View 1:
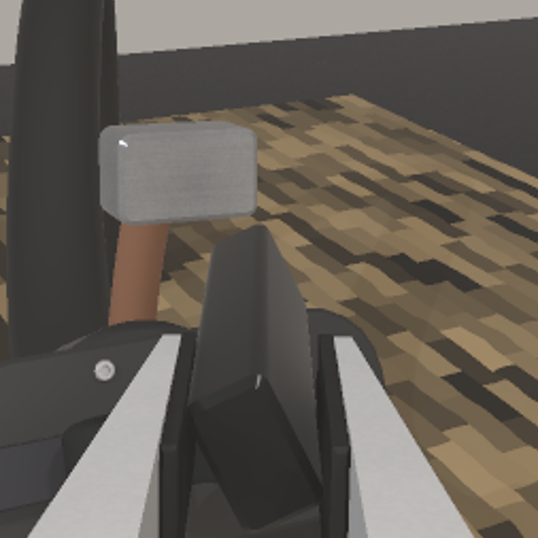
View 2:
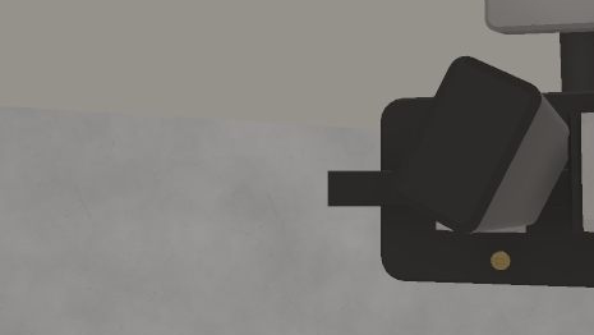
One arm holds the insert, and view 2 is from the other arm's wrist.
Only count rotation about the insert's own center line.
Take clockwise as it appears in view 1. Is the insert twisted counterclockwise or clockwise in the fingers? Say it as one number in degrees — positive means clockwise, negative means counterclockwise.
-27

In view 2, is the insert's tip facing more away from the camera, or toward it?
toward
